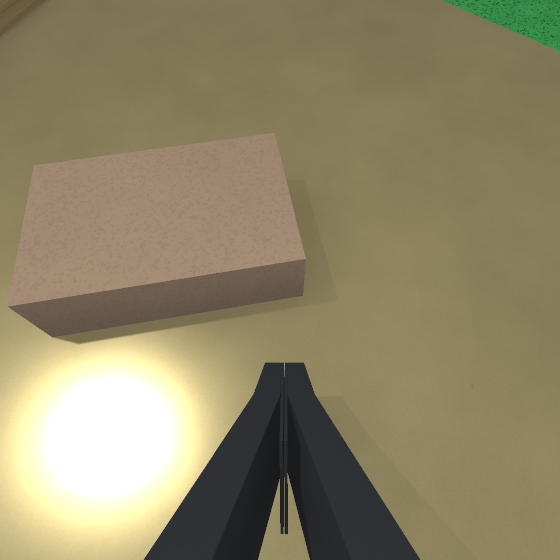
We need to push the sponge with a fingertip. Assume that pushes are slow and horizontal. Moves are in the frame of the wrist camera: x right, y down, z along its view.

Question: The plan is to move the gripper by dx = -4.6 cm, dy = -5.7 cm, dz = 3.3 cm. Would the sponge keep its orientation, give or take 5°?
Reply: Yes

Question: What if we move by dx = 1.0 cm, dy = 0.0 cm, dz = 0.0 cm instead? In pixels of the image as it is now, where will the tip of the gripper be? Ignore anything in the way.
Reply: (316, 397)

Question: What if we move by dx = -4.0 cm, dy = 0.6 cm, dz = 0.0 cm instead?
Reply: (159, 416)

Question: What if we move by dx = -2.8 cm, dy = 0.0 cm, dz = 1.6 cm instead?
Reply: (206, 383)

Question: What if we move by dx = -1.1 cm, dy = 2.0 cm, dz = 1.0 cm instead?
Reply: (252, 446)
